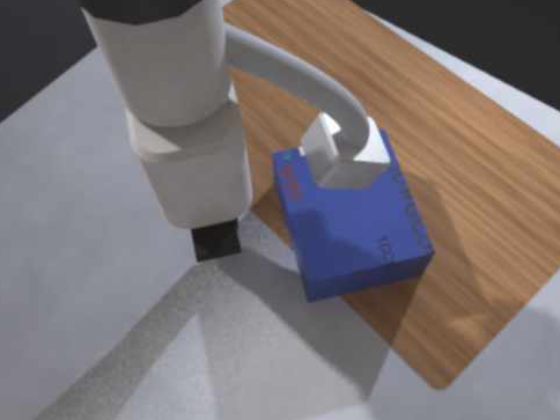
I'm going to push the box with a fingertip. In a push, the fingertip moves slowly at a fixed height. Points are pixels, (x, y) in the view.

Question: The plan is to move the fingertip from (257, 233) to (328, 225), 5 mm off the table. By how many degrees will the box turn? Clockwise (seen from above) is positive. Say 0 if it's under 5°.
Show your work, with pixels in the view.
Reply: In the view, it goes mostly right.
The center of mass is at (346, 214). Projected to the push's height, it's at (345, 223).
The push's line passes through the center of mass.
Pushing right, through the center of mass, slides it with almost no turn.
Answer: 0
